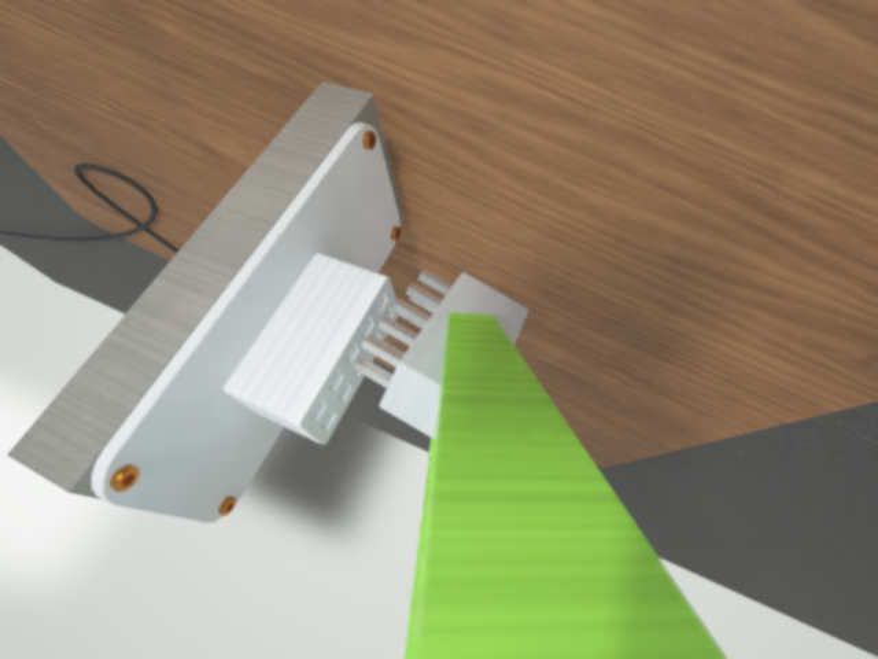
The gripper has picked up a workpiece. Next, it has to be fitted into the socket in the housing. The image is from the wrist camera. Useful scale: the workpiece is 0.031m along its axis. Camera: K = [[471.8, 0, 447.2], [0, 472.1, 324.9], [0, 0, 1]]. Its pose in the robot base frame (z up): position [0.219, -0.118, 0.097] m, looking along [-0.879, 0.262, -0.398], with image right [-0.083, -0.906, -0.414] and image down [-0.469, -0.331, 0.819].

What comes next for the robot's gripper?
Tilt the workpiece's back end 9° toward the top of the picture and 14° to the near side, pivoting on its leading end. Turn it 26° counterclockwise, as seen from its back end. Move the workpiece 14 mm toward the bottom of the picture. Then push it straight in.

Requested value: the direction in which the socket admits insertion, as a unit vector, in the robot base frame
[0.00, 1.00, 0.00]

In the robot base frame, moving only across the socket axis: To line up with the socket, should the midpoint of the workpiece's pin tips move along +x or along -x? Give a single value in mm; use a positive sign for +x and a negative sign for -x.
-5

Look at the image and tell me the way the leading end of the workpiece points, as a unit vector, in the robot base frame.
[0.27, 0.96, -0.06]

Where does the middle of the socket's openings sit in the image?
(356, 360)

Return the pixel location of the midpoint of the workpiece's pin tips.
(391, 314)

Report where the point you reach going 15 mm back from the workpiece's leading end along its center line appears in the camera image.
(441, 343)

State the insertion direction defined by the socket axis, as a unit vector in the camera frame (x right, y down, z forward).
[-0.91, -0.33, 0.26]

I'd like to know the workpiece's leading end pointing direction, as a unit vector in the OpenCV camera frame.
[-0.87, -0.50, 0.04]

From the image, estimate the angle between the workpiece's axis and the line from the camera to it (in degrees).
81°

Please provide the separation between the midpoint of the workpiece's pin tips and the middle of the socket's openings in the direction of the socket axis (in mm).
4 mm

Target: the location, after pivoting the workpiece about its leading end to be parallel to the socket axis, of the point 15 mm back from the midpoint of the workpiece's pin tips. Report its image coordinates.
(444, 334)

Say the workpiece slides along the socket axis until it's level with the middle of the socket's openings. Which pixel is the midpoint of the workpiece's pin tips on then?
(376, 309)

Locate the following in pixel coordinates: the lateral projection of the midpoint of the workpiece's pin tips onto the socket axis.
(371, 366)
